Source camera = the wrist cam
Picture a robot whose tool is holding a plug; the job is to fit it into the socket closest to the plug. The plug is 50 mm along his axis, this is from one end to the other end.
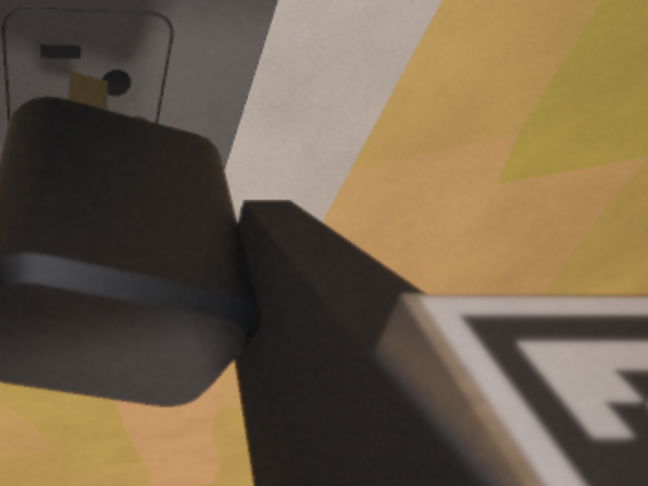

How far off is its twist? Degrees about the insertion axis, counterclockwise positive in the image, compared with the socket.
-13

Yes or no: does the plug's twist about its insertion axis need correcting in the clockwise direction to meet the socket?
No

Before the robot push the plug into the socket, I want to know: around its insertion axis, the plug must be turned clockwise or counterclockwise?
Counterclockwise

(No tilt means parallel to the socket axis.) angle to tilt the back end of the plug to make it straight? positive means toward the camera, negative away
-4°

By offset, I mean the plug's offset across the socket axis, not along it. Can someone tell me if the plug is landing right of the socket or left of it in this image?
It's landing right of it.

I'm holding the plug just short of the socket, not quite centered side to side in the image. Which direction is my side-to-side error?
Rightward.

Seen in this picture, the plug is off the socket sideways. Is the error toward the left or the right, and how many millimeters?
Toward the right, 2.9 mm

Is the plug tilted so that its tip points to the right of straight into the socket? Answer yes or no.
yes
